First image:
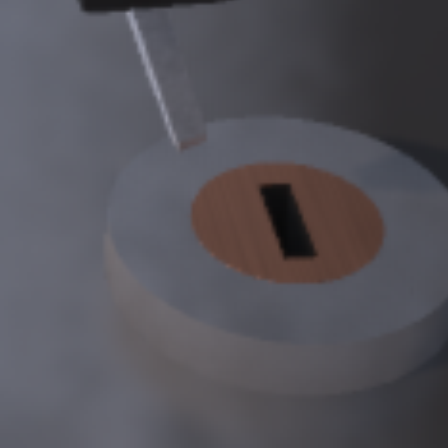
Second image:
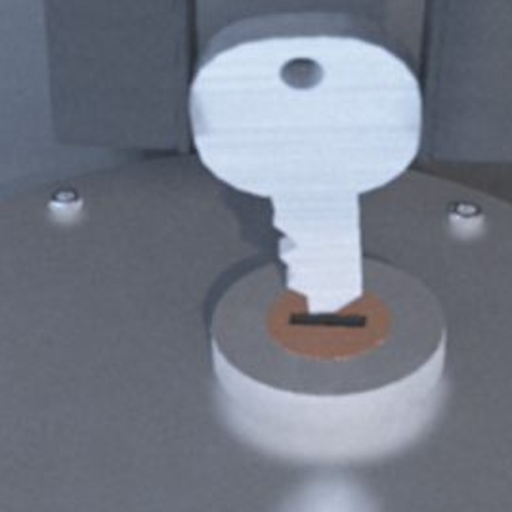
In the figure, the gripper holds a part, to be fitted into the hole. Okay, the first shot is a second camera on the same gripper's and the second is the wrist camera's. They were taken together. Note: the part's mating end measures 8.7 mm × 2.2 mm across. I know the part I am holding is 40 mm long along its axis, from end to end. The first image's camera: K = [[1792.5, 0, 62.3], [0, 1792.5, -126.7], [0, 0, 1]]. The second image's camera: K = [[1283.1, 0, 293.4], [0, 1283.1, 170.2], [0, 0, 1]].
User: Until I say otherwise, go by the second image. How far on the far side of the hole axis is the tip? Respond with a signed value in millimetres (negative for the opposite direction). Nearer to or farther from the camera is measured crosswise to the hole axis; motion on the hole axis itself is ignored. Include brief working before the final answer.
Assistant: The second image: tip at [321, 303], hole at [327, 320]
The first image: tip at [187, 137], hole at [287, 220]
Let g be the gap along the axis, d the offset away from the second image's camera, and s the offset to the right in the second image
s ≈ -0.6 mm
In the second image it looks 1.8 mm out along the axis: 0.8 g + 0.6 d = 1.8
In the first image it looks -7.8 mm across the axis (right is positive): 0.93 d + 0.38 s = -7.8
Solving: g = 8.4 mm, d = -8.1 mm
So: -8.1
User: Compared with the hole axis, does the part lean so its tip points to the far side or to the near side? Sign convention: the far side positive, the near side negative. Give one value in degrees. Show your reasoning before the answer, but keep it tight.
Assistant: If it were straight, the part would be seen about 54° from end-on
It's seen about 36° from end-on
Its rear end leans 54 - 36 = 18° to the near side, so its tip points to the far side
So: 18
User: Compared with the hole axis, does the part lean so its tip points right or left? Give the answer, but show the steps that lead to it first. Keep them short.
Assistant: Tip at [321, 303]
30 mm back along its center line: [306, 110]
If it were straight, that would be at [317, 51]
The difference has a component of 11.8 px left
At about 10.64 px/mm, that's 11.8 / 10.64 = 1.1 mm
Its rear end leans asin(1.1 / 30) = 2° that way, so its tip points right
So: right
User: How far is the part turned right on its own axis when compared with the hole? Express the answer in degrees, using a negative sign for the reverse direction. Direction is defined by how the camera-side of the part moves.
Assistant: 4
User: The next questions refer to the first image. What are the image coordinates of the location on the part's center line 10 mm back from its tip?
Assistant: [151, 28]
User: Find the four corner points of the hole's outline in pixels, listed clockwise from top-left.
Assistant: [257, 185], [289, 183], [318, 257], [284, 260]
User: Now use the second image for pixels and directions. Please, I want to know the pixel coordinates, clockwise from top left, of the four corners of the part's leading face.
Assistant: [310, 295], [333, 294], [333, 311], [309, 312]
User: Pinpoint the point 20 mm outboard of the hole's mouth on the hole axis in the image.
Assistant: [325, 172]
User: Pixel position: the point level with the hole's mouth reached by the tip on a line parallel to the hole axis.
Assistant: [322, 363]
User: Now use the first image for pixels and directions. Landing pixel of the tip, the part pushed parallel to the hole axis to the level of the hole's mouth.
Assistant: [181, 228]
